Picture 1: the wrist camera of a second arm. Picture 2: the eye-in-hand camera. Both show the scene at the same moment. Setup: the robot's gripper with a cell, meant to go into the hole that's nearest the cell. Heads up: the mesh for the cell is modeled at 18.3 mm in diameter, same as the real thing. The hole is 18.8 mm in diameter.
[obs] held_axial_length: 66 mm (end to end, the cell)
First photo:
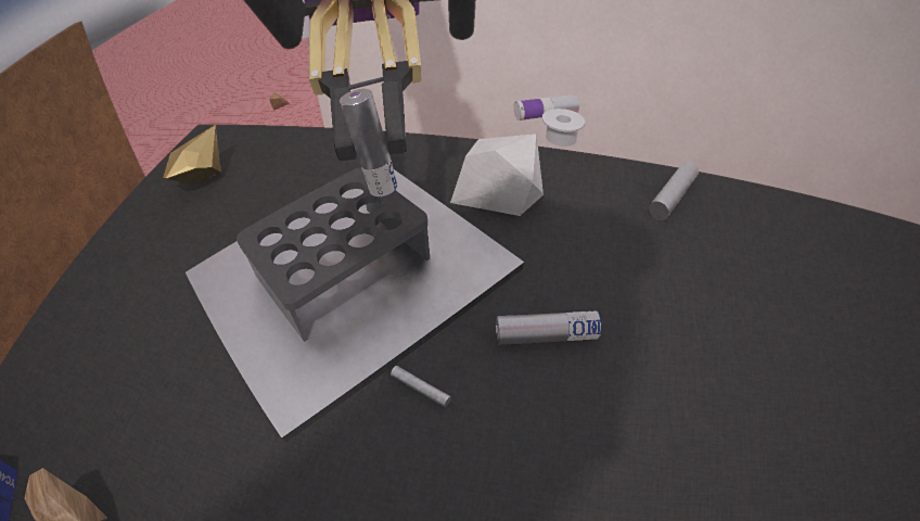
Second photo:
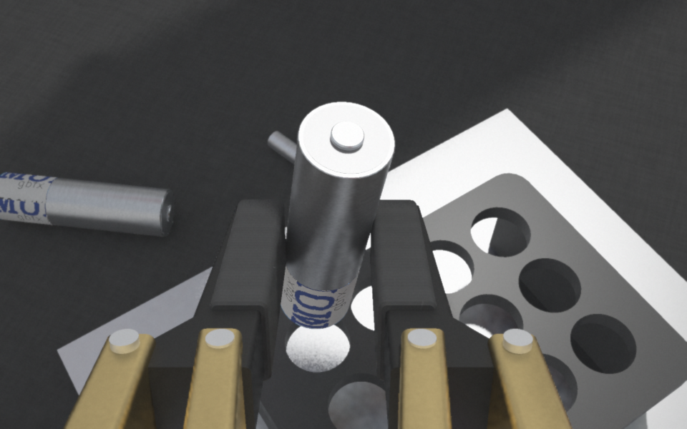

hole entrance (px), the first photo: (388, 220)
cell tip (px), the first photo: (383, 187)
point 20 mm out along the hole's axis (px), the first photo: (384, 196)
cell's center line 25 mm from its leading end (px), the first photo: (373, 155)
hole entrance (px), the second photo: (317, 341)
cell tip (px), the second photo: (314, 297)
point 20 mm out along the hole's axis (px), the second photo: (315, 309)
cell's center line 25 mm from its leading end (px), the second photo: (324, 247)
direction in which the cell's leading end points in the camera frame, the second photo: [-0.12, 0.55, 0.83]
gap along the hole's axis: 27.1 mm
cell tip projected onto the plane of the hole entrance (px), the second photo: (317, 341)
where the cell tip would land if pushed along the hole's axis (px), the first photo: (388, 220)
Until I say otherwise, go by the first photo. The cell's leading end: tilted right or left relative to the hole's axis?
right
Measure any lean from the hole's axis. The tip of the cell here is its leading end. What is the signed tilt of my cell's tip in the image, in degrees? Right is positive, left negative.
6.9°
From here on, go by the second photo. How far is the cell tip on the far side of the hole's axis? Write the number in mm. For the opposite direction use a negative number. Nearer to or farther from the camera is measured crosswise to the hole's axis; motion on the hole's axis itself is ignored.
-0.1
